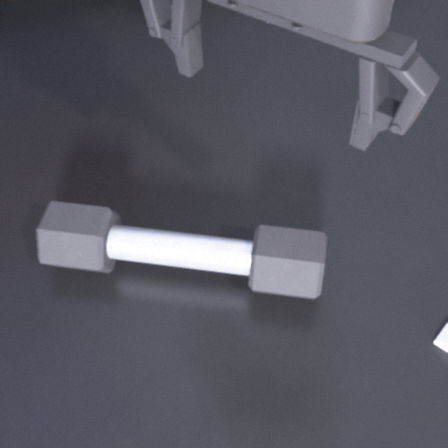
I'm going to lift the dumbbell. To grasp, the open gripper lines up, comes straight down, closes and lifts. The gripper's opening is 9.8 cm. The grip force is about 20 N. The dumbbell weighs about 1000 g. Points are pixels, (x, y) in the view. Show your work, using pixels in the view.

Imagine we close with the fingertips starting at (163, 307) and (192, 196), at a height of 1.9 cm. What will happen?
Way in: clear.
The fingers overlap it by 1.5 cm from their tips.
Width at the pads: 2.3 cm
Once gripped, the pads press on it head-on.
Weight: about 1000 g
Center of mass: (181, 249), 0.3 cm horizontally from the middle of where it's gripped
The pads can hold that.
Answer: It's held firmly, and lifts cleanly.
